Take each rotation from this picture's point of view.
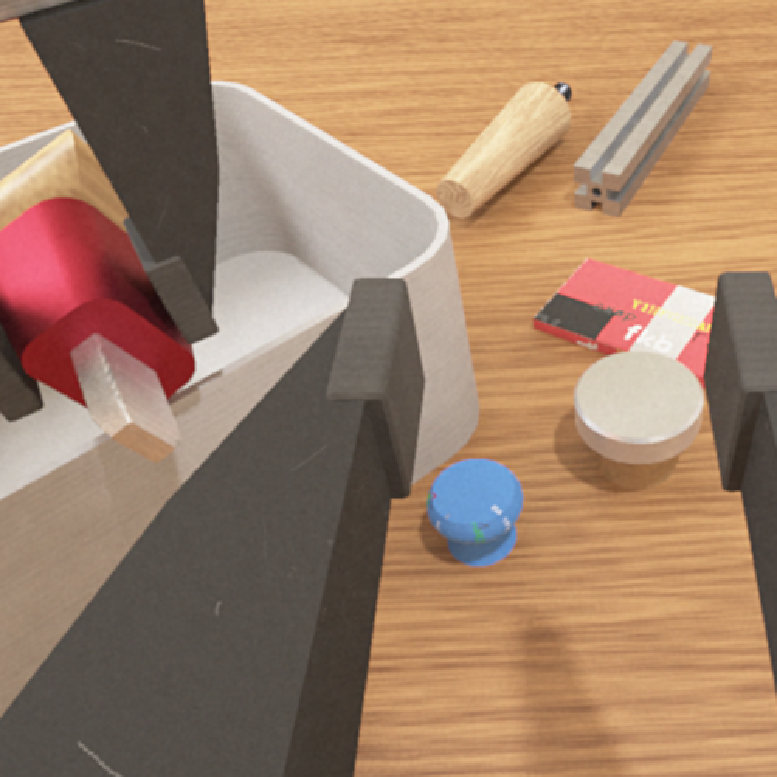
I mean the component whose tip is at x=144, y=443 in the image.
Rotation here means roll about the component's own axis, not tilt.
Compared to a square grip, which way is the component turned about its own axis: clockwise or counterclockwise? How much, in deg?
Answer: 19° counterclockwise
